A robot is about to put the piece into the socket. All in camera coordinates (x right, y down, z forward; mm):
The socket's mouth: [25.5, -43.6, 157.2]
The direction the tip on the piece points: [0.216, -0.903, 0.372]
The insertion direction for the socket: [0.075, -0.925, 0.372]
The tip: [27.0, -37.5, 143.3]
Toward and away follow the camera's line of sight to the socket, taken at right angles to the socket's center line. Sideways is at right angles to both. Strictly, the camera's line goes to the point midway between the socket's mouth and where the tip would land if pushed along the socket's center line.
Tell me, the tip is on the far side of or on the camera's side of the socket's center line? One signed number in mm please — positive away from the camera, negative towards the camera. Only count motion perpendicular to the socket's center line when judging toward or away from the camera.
-10.2
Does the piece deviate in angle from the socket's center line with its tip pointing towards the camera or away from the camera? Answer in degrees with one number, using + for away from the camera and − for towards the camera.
2
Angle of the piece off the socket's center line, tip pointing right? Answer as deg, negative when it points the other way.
8
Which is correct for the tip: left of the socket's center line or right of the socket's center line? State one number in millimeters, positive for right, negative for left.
3.9
